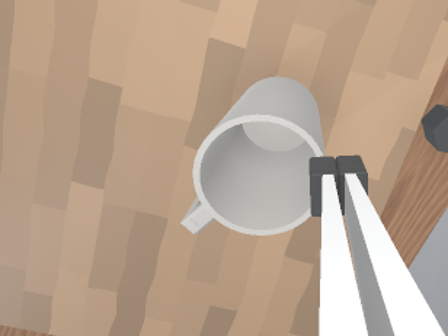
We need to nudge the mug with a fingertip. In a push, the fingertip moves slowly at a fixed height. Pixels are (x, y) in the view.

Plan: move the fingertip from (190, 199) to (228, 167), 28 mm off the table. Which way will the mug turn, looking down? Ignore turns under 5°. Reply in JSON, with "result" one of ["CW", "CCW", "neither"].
{"result": "neither"}
